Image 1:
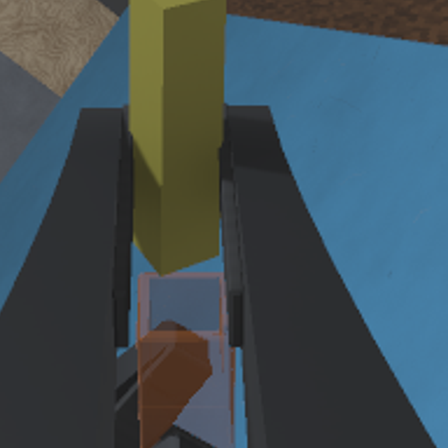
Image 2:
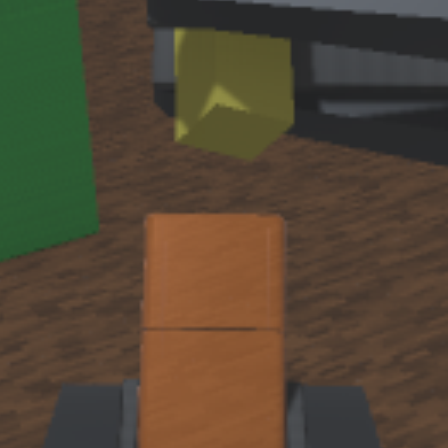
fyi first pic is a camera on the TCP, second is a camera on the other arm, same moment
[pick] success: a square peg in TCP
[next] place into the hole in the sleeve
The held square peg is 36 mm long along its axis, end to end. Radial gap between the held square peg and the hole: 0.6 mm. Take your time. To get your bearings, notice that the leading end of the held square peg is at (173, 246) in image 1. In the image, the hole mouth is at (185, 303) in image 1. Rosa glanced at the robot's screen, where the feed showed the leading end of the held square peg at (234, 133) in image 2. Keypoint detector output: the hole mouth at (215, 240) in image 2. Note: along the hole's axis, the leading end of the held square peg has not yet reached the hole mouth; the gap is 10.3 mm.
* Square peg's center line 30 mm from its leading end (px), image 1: (176, 32)
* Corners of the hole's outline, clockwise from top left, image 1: (149, 278), (219, 277), (223, 330), (148, 330)
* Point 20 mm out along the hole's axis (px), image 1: (183, 174)
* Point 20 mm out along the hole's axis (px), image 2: (219, 50)
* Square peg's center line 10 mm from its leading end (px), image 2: (231, 42)
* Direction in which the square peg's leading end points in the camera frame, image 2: [0.01, 0.83, -0.56]
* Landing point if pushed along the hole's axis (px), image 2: (233, 234)
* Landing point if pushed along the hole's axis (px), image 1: (174, 312)

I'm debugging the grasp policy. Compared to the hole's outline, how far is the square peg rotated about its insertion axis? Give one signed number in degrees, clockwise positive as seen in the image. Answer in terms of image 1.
-29°

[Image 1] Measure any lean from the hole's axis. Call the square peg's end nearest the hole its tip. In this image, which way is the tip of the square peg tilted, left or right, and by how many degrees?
Left, 2 degrees

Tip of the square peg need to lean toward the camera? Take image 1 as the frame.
No

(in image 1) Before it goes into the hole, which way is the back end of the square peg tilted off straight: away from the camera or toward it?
The back end is tilted 2° away from the camera.

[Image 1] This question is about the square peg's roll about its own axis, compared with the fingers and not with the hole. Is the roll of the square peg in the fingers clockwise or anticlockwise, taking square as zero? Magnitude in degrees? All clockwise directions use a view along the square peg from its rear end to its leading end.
Anticlockwise, 29°

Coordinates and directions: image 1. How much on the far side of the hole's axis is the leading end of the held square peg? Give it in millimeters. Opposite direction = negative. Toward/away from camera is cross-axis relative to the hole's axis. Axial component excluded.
-1.6

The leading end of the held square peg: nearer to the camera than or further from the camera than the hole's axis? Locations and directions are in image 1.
Nearer

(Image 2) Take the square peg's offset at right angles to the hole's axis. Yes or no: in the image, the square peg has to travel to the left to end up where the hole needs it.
Yes

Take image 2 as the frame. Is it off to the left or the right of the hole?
right

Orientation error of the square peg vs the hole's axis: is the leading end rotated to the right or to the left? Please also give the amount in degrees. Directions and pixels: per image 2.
Right, 2°

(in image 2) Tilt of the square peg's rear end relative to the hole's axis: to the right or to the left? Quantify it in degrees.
Left, 2°
